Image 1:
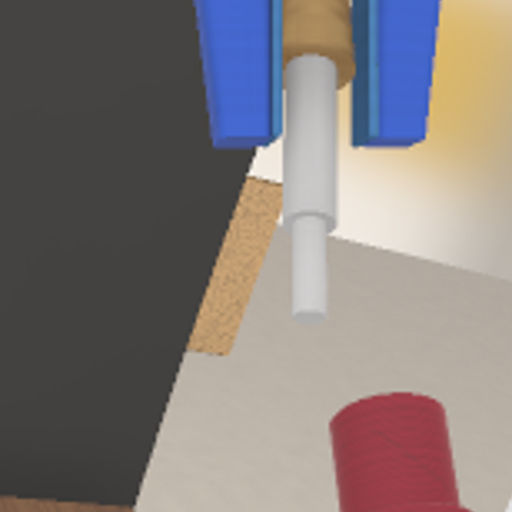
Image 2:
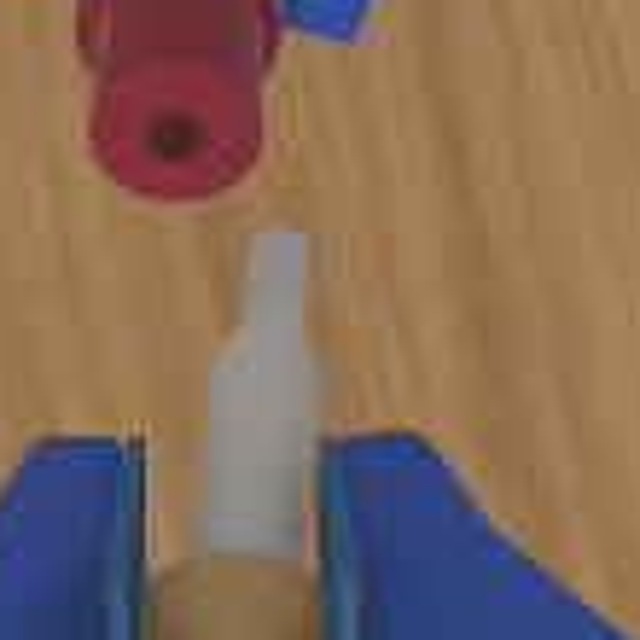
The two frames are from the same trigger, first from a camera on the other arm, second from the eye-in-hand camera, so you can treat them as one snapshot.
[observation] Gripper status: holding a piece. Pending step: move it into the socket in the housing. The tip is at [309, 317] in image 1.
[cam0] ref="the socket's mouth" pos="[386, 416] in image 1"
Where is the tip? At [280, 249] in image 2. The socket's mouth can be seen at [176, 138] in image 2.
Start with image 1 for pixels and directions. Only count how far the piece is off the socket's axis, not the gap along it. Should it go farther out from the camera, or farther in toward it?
Farther out from the camera, 1.6 mm.
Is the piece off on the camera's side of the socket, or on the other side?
the camera's side
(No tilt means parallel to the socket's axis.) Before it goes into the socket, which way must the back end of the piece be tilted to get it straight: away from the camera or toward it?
The back end must be tilted 2° away from the camera.
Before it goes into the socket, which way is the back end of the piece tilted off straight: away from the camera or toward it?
The back end is tilted 2° toward the camera.
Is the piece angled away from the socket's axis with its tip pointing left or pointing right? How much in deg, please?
6° left
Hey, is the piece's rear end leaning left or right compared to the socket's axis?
Right
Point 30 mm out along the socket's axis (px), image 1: [353, 176]
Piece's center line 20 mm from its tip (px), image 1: [309, 158]
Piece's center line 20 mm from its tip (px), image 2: [256, 459]
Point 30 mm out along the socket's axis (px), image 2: [170, 453]
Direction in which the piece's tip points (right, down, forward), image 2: [0.06, -0.69, 0.72]
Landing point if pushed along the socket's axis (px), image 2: [276, 137]
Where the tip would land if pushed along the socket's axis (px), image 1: [321, 418]
